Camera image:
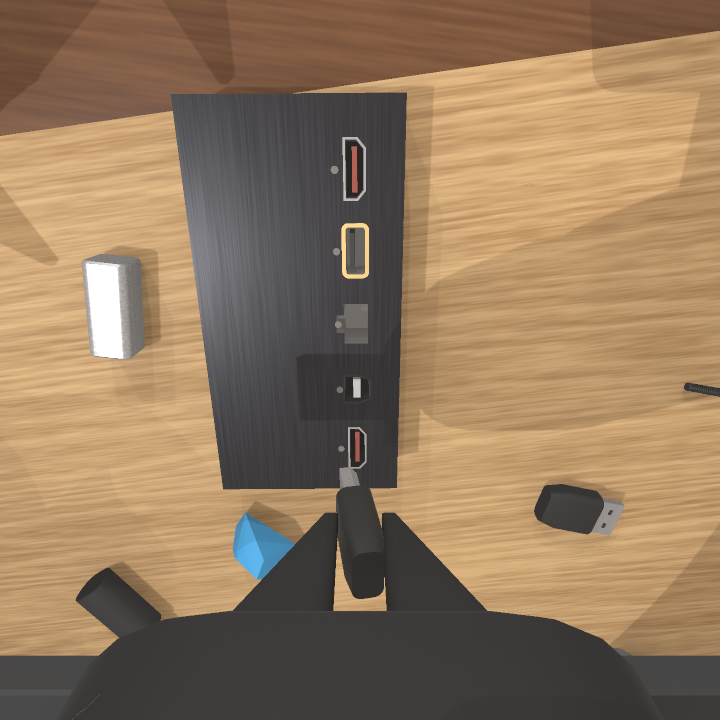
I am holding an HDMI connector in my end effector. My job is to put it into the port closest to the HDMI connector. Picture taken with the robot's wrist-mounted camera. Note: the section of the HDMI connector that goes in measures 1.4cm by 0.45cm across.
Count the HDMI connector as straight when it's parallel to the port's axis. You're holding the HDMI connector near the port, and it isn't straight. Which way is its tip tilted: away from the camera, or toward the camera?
toward
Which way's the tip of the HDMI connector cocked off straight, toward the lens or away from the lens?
Toward
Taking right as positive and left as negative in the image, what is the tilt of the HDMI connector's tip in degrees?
-10°
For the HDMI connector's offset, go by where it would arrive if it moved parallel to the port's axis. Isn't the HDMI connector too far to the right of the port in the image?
No
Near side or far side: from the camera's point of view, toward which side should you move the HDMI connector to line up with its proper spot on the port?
Far side
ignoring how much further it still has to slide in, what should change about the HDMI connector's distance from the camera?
make it farther
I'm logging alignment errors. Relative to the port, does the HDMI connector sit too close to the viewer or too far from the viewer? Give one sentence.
It sits too close to the viewer.
